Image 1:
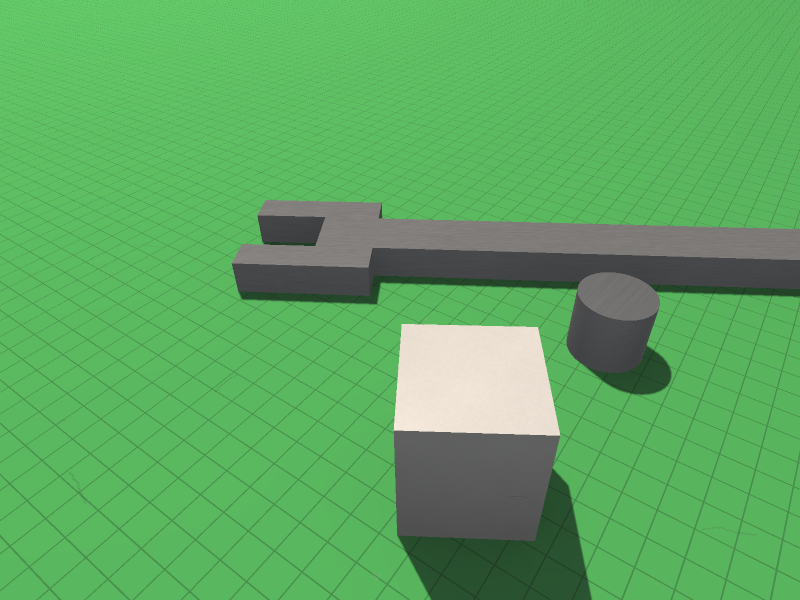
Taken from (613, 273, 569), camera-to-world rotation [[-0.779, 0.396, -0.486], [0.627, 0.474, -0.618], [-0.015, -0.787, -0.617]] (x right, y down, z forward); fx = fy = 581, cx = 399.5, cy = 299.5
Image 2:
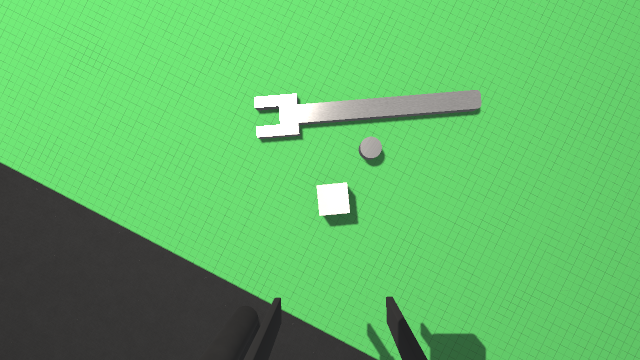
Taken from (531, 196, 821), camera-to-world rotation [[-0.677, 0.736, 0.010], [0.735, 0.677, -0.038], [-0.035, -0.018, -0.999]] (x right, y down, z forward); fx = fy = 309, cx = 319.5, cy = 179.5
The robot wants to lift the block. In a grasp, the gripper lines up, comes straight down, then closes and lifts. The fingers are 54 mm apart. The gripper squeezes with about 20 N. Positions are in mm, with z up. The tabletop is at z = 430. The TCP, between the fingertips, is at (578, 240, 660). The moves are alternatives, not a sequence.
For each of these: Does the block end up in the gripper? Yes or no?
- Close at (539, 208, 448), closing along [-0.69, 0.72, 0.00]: Yes
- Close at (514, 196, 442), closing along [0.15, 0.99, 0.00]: No
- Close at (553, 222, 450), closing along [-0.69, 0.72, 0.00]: Yes
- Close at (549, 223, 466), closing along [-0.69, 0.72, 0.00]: Yes
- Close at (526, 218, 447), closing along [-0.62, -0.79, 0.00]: Yes
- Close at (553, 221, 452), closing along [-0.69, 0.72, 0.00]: Yes
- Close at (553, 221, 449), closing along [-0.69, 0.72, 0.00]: Yes
